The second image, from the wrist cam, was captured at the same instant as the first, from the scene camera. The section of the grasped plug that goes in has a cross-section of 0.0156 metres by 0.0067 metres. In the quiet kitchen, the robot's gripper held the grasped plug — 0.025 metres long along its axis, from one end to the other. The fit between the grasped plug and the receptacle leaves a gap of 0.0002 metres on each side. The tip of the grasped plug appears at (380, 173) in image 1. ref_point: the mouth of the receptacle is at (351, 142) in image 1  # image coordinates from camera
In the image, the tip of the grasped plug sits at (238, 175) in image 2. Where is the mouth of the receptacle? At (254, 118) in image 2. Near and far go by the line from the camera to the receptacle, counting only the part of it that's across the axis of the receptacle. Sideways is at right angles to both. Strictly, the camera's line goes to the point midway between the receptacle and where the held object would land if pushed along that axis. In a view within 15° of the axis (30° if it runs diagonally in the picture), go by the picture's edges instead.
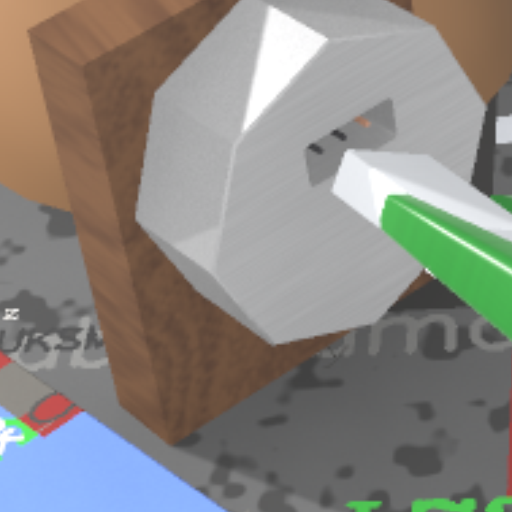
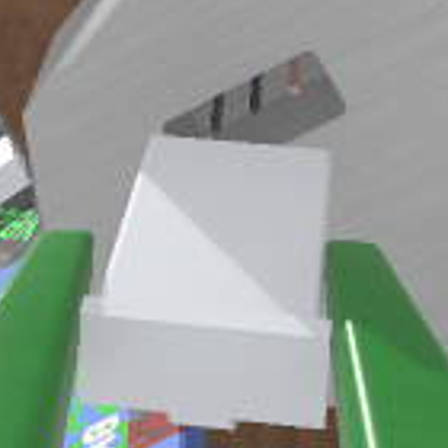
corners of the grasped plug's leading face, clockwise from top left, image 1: (344, 148), (429, 154), (414, 197), (329, 192)
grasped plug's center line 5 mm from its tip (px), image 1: (401, 189)
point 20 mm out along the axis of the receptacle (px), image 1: (445, 200)
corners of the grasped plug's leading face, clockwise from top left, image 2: (149, 132), (332, 148), (328, 218), (148, 201)
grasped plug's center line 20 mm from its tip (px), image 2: (210, 326)
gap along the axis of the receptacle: 8 mm
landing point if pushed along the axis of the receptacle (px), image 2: (242, 130)
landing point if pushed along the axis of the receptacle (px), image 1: (343, 150)
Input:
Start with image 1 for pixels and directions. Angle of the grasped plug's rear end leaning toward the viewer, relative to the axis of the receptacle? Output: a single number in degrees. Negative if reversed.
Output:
+3
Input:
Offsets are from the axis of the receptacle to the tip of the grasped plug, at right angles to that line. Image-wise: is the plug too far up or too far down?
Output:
Too far down
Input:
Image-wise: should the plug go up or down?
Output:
Up
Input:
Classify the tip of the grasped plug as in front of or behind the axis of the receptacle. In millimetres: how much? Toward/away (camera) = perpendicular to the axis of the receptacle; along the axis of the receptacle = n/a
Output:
in front, 1 mm
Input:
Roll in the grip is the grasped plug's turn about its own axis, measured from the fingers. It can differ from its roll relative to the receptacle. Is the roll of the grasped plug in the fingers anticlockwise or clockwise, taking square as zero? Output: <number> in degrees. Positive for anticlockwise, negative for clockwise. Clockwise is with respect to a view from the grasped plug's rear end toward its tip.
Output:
0
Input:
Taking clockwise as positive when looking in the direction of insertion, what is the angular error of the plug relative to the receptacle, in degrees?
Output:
32°
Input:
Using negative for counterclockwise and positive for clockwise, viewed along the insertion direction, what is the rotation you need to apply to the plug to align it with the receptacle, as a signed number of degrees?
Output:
-32°
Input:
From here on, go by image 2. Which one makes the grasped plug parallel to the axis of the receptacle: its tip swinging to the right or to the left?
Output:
left
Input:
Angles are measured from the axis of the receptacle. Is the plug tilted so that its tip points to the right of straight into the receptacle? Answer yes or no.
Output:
yes
